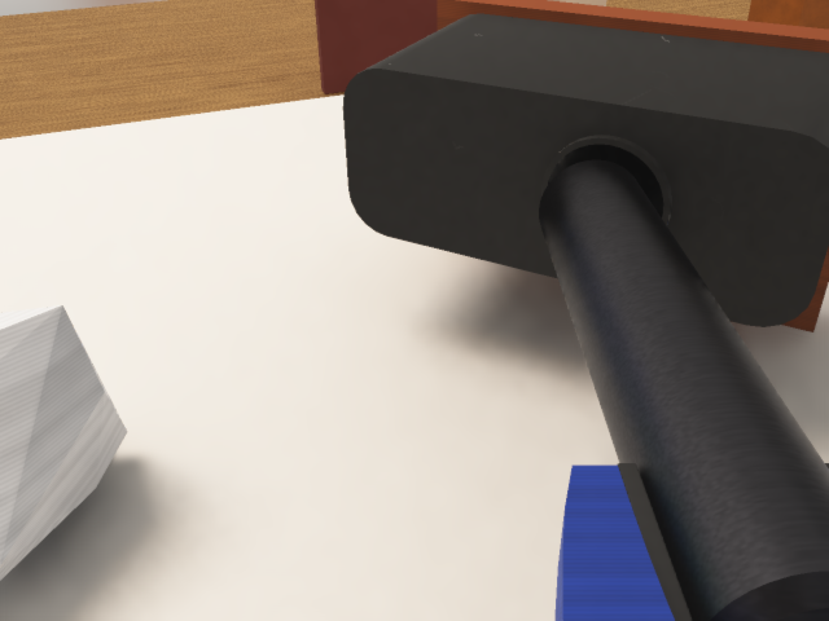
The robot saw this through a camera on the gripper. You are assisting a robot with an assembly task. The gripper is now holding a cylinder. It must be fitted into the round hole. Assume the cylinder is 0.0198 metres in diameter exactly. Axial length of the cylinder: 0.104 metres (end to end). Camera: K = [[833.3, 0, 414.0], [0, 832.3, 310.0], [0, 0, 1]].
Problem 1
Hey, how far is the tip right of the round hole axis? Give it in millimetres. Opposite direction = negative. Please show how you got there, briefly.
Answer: Tip at (588, 205), round hole at (603, 201)
Gap along the axis ≈ 6.1 mm
Pushed straight in, it lands at (598, 193)
Its miss has a component of 5.4 px left
Scale that way ≈ 4.98 px/mm
Offset = 5.4 / 4.98 = 1.1 mm
Final answer: -1.1
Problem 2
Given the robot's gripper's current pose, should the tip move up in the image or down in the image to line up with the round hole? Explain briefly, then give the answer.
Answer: Tip at (588, 205), round hole at (603, 201)
Gap along the axis ≈ 6.1 mm
Pushed straight in, it lands at (598, 193)
Its miss has a component of 6.9 px up in the image
Scale that way ≈ 4.6 px/mm
Offset = 6.9 / 4.6 = 1.5 mm
Final answer: Down
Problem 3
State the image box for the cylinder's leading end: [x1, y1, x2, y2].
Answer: [547, 166, 630, 242]
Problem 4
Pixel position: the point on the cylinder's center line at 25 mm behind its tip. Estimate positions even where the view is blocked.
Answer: (616, 262)
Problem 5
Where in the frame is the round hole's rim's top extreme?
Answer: (611, 145)
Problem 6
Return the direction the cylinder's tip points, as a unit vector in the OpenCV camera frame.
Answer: [0.00, -0.49, 0.87]
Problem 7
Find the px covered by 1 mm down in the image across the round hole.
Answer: 4.6
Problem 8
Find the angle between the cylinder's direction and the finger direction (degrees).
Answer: 0
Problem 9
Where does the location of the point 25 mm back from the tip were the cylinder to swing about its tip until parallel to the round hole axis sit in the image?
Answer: (540, 263)
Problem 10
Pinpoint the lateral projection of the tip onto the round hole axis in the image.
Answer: (593, 213)
